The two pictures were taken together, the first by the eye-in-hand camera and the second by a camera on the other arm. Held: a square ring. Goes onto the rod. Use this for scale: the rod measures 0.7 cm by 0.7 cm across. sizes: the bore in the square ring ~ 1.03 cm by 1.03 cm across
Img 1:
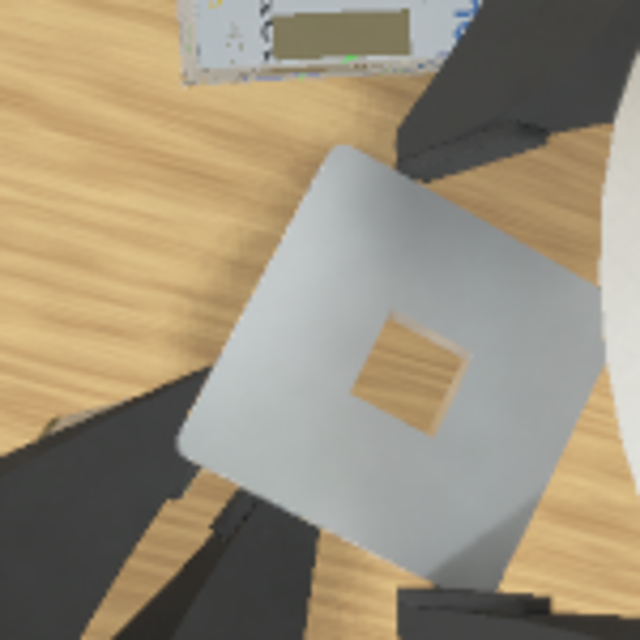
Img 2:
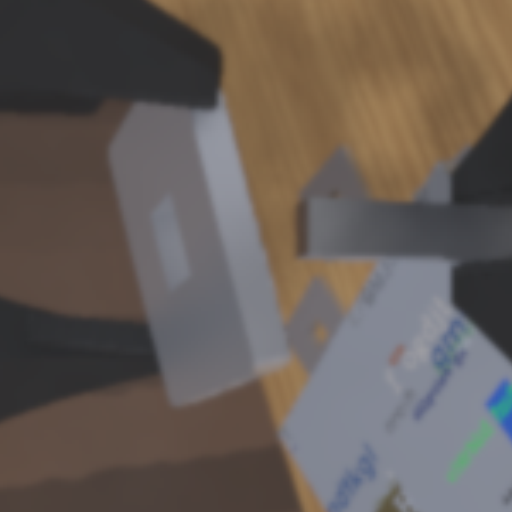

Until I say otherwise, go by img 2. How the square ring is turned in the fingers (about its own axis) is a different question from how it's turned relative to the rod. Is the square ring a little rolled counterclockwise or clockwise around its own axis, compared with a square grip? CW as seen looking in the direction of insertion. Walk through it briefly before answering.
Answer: Across its leading end, its midline runs from (168, 96) to (241, 384)
Square in the fingers, that would run from (156, 134) to (259, 358)
So it's rolled about 27° clockwise
Answer: Clockwise
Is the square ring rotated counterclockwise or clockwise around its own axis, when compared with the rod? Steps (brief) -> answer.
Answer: Across its leading end, its midline runs from (168, 96) to (241, 384)
Matched to the rod, that would run from (174, 90) to (234, 385)
So it's rolled about 8° counterclockwise
Answer: Counterclockwise
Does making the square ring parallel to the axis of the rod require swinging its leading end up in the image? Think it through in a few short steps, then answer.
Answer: Leading end at (203, 237)
10 mm back along its center line: (127, 252)
If it were straight, that would be at (123, 235)
The difference has a component of 16.6 px down in the image
At about 8.17 px/mm, that's 16.6 / 8.17 = 2.0 mm
Its tail end leans asin(2.0 / 10) = 12° that way, so its leading end points up in the image
Answer: No
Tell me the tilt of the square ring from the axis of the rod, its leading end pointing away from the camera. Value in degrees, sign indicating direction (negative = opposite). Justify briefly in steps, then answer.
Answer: If it were straight, the square ring would be seen about 81° from end-on
It's seen about 71° from end-on
Its tail end leans 81 - 71 = 10° towards the camera, so its leading end points away from the camera
Answer: 10
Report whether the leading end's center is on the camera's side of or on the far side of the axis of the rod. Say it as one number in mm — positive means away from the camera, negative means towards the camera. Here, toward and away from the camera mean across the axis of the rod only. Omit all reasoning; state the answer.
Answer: 4.5
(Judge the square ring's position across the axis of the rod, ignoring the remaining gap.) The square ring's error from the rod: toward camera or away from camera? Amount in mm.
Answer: Away from camera, 4.5 mm.
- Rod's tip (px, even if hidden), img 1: (340, 421)
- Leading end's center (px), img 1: (403, 377)
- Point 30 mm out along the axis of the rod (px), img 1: (478, 403)
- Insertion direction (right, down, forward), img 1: [-0.46, 0.01, 0.89]
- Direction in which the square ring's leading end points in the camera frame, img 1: [-0.20, 0.01, 0.98]
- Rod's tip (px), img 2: (301, 228)
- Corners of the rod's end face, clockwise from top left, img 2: (295, 204), (309, 197), (308, 254), (294, 259)
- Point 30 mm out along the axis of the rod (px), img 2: (57, 223)
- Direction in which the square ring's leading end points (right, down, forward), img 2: [0.85, -0.22, 0.47]
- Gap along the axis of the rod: 11.6 mm
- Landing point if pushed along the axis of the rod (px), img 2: (293, 239)
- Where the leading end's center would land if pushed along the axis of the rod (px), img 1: (354, 386)
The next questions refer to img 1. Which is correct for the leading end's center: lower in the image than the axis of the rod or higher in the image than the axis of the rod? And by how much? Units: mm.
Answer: Higher, 3.8 mm
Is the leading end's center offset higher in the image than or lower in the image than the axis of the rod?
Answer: Higher
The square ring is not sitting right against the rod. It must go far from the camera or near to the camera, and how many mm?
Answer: Near to the camera, by 2.6 mm.
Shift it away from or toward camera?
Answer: Toward
